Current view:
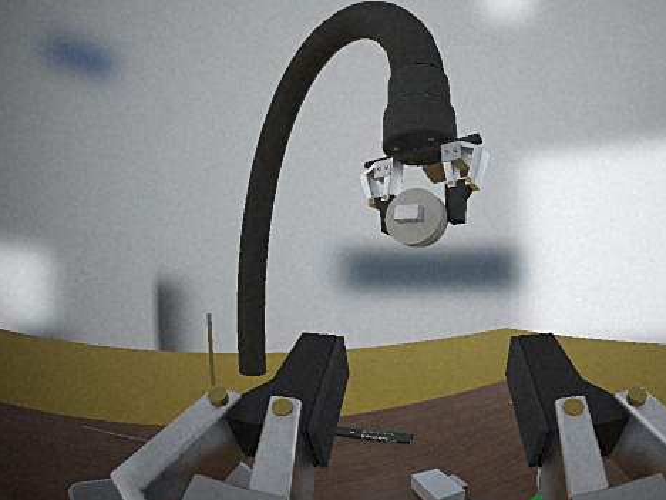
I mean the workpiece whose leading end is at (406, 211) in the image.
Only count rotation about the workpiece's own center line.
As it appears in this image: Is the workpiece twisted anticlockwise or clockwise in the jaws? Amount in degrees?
clockwise, 6 degrees

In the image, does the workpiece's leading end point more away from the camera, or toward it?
toward
